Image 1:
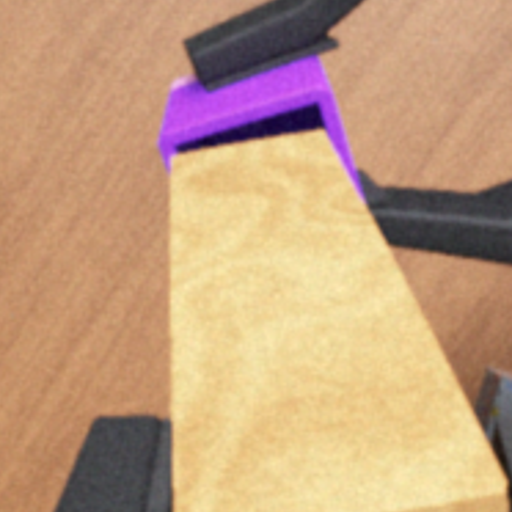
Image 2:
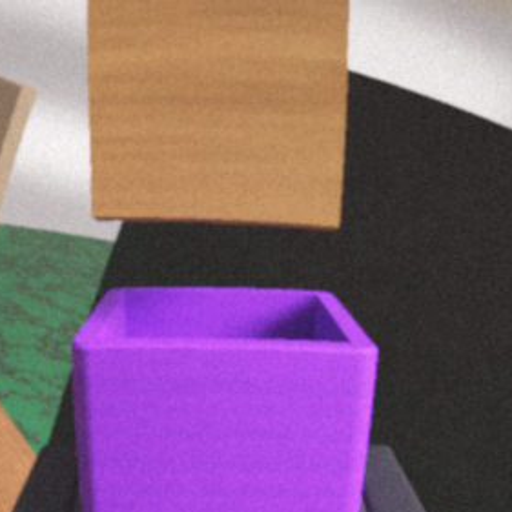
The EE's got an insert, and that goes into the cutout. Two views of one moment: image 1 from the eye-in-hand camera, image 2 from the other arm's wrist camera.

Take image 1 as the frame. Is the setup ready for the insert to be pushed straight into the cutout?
Not yet. Tilt the insert's tail end 3° left, pivoting on its leading end. Turn it 8° counterclockwise, as seen from its tail end. Shift the insert 2.0 mm right. Then push it straight in.
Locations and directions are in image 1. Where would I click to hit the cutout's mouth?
[267, 189]
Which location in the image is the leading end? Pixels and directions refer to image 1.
[258, 212]
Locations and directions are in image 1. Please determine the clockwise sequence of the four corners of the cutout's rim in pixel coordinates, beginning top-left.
[173, 145], [318, 100], [358, 234], [220, 274]
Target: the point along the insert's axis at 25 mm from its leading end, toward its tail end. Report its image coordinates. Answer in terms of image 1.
[271, 264]
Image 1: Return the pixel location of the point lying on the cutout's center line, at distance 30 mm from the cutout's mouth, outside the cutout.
[273, 248]
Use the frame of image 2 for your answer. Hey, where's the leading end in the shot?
[228, 208]
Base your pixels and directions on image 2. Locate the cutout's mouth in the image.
[222, 311]
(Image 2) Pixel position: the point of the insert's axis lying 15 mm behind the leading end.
[230, 87]
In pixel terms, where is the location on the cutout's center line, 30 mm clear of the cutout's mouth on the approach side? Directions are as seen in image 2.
[225, 66]
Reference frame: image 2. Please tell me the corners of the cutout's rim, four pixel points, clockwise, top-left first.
[124, 291], [316, 294], [352, 343], [95, 338]
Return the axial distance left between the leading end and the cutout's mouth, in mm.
12.6
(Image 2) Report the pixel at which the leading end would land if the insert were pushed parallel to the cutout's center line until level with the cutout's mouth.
[226, 308]
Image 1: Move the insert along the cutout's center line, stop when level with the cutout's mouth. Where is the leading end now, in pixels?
[257, 190]
